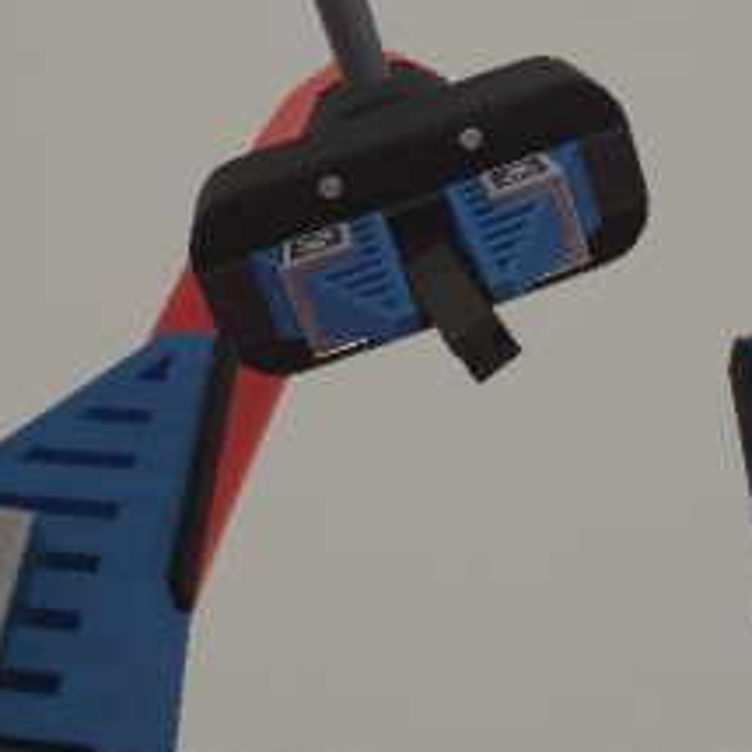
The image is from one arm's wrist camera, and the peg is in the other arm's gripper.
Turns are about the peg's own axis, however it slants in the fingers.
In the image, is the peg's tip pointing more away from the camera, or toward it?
Toward

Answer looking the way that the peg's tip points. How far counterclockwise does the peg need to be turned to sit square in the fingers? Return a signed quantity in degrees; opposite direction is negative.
+18

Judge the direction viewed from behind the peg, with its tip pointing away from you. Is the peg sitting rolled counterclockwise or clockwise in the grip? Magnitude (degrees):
18 degrees clockwise
